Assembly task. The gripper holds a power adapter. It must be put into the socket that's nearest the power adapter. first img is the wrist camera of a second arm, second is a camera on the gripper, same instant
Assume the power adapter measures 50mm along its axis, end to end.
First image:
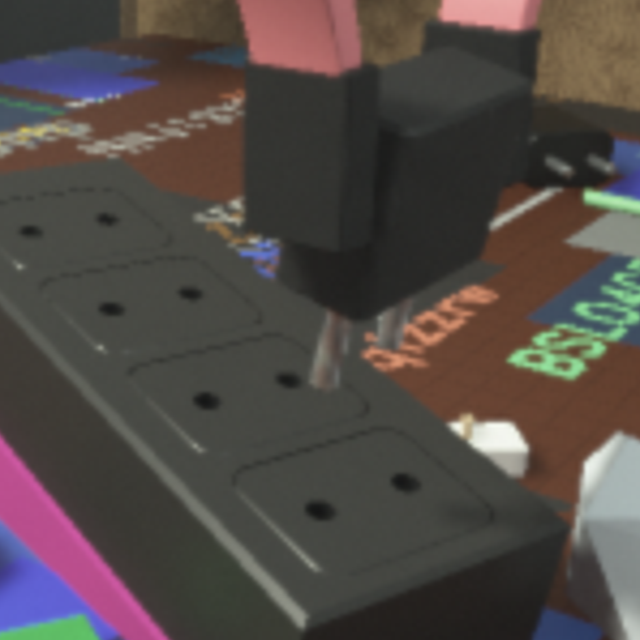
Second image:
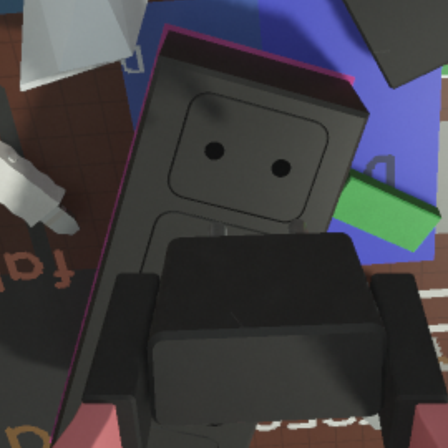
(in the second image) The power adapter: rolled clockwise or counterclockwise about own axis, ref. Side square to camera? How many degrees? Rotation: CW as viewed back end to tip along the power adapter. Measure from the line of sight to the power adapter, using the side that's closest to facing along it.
3.4 degrees clockwise
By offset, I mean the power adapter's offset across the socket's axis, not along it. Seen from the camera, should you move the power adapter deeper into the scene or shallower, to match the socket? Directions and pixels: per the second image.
Shallower
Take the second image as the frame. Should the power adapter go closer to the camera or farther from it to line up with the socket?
Closer
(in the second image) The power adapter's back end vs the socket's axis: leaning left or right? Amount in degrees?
0.5 degrees left
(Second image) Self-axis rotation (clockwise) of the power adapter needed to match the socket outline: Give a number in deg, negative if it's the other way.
17.5
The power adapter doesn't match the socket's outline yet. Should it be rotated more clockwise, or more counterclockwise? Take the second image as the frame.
It should be rotated more clockwise.
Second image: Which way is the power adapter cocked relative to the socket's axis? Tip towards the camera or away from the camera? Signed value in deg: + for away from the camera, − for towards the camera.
2.4
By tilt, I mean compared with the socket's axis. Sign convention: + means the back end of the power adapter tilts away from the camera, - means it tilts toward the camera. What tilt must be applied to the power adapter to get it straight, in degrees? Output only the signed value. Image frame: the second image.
+2.4
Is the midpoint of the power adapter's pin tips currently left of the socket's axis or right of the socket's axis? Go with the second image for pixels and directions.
right
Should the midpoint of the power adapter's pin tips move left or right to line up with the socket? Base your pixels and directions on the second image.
left
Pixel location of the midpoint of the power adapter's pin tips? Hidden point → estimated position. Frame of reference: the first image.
[355, 365]
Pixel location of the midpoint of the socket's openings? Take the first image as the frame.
[364, 496]
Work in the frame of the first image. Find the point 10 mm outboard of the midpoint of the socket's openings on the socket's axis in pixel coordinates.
[374, 450]
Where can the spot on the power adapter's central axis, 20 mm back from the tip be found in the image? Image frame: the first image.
[383, 260]
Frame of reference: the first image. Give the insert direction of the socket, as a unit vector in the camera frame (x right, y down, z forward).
[-0.15, 0.83, 0.54]
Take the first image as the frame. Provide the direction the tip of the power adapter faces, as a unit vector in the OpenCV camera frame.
[-0.19, 0.82, 0.55]
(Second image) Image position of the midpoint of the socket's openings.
[248, 159]
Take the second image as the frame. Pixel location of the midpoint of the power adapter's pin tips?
[257, 227]
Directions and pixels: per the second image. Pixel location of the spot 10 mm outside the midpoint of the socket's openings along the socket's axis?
[249, 175]
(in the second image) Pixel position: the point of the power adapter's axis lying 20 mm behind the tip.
[260, 274]
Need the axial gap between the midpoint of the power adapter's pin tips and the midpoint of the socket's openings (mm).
24.6
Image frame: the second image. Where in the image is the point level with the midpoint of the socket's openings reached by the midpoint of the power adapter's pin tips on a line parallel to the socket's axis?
[252, 180]
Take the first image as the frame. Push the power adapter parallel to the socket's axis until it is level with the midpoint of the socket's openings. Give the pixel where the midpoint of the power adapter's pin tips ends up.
[330, 482]
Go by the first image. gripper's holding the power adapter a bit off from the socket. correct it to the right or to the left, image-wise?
to the right
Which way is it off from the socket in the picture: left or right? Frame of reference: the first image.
Left
